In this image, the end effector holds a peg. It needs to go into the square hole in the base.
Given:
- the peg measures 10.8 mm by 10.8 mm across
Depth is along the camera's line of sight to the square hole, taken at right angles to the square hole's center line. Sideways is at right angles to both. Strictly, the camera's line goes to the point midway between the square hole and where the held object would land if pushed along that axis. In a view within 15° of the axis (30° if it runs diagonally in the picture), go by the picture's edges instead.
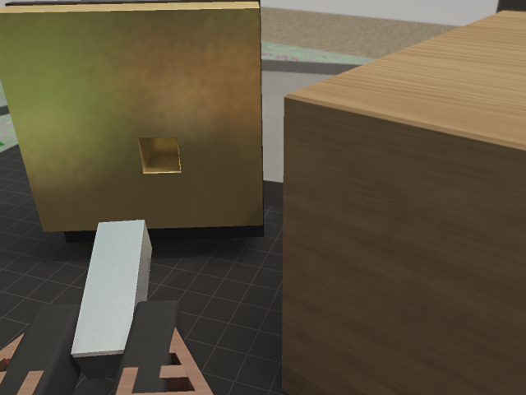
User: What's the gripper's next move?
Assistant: Swing the peg's back end 10° left and 14° to the near side, pivoting on its tip. Move the peg 2 mm to the near side. Then push it straight in.
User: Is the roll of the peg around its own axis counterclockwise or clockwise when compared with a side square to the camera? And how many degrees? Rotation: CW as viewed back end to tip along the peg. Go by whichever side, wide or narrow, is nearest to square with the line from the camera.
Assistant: counterclockwise, 17°
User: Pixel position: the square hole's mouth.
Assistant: (159,155)
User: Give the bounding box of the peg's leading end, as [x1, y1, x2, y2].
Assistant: [101, 219, 149, 247]
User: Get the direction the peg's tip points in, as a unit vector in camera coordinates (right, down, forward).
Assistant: [-0.09, -0.71, 0.70]
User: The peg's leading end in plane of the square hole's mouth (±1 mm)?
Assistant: no
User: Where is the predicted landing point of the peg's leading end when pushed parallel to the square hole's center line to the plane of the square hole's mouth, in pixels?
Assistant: (156,159)
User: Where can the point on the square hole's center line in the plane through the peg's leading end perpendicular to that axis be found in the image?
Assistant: (130,229)
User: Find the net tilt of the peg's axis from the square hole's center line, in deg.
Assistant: 17°
